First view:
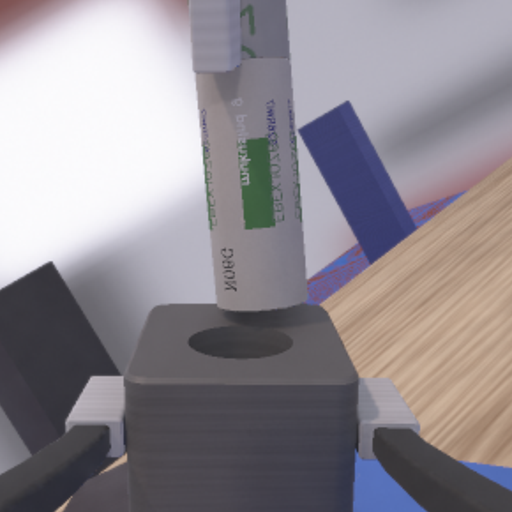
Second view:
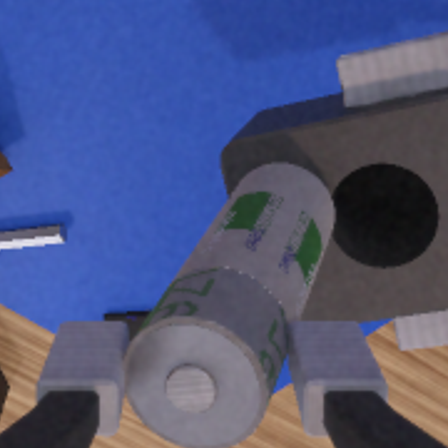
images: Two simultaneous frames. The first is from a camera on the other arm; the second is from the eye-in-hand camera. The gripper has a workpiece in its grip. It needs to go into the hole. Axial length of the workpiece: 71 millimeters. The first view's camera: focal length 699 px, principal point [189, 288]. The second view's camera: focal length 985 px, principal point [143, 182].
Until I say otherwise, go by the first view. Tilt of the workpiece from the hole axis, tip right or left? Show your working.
Tip at [262, 302]
50 mm back along its center line: [243, 79]
If it were straight, that would be at [264, 76]
The difference has a component of 21.1 px left
At about 4.64 px/mm, that's 21.1 / 4.64 = 4.5 mm
Its back end leans asin(4.5 / 50) = 5° that way, so its tip points right
Final answer: Right
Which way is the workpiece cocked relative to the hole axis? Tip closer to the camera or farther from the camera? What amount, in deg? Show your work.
If it were straight, the workpiece would be seen about 75° from end-on
It's seen about 79° from end-on
Its back end leans 79 - 75 = 4° farther from the camera, so its tip points closer to the camera
Final answer: 4 deg closer
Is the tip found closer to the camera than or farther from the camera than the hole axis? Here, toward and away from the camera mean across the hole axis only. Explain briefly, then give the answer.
The first view: tip at [262, 302], hole at [240, 341]
The second view: tip at [282, 212], hole at [382, 216]
Let g be the gap along the axis, d the offset away from the first view's camera, and s the offset to the right in the first view
s ≈ 4.7 mm
In the first view it looks 8.8 mm out along the axis: 0.95 g + 0.31 d - 0.01 s = 8.8
In the second view it looks -19.5 mm across the axis (right is positive): -0.96 d - 0.27 s = -19.5
Solving: g = 3.1 mm, d = 19.0 mm
Final answer: Farther
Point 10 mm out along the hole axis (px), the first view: [240, 294]
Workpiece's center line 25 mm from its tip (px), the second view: [257, 260]
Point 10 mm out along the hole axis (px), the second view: [381, 229]
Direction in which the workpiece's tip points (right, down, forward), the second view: [0.30, -0.32, 0.90]
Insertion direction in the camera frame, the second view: [0.26, -0.22, 0.94]
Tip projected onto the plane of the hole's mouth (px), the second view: [284, 208]
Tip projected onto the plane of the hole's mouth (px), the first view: [262, 315]
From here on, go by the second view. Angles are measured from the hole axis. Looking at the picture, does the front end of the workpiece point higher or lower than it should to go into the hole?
higher
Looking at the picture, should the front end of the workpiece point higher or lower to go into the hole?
lower
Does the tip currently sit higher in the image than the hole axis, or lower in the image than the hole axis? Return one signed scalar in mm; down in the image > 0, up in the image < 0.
-0.4
